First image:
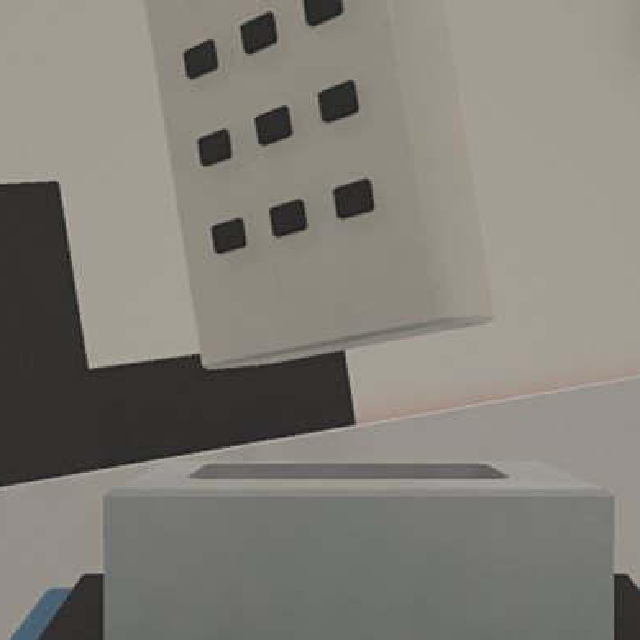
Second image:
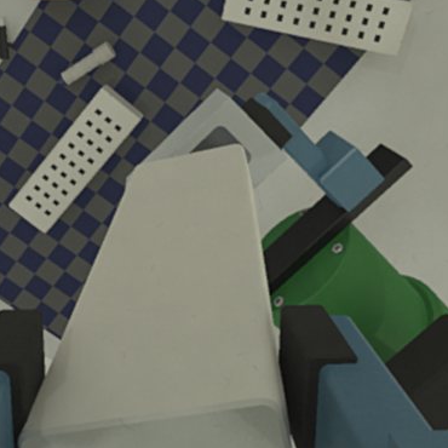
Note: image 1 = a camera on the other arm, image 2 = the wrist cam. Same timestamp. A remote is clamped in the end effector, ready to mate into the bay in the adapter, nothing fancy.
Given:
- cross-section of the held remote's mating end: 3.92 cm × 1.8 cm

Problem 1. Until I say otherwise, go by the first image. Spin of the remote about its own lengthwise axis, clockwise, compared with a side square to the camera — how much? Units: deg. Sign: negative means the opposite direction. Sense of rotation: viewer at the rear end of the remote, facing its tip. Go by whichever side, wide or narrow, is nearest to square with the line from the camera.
+30
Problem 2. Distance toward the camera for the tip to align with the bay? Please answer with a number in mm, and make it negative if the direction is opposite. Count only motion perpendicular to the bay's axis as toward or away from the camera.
+5.2
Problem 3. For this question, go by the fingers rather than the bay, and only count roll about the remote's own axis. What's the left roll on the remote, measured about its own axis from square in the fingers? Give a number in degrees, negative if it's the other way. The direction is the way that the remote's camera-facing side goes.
-14
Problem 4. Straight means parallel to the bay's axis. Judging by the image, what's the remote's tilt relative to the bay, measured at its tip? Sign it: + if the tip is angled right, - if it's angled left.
9°
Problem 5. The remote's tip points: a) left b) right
b
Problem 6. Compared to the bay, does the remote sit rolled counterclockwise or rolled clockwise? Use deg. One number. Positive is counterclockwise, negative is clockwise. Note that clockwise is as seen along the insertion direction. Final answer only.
-31
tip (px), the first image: (345, 346)
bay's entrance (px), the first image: (347, 470)
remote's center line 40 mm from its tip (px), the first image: (299, 60)
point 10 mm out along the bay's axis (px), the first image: (347, 395)
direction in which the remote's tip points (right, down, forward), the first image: [0.16, 0.99, 0.01]
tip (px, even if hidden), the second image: (193, 177)
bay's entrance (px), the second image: (199, 176)
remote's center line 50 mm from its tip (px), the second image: (185, 237)
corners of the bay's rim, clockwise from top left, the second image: (144, 196), (220, 122), (254, 157), (179, 229)
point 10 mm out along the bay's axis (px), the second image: (202, 183)
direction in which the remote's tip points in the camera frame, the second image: [0.09, -0.31, 0.95]
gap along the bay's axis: 16.6 mm
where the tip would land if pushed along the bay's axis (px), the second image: (189, 167)
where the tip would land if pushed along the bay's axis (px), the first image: (345, 466)
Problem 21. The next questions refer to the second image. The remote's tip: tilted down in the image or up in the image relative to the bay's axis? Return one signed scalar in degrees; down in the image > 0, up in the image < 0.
-6
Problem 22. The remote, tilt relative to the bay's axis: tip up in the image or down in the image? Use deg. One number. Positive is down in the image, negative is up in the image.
-6
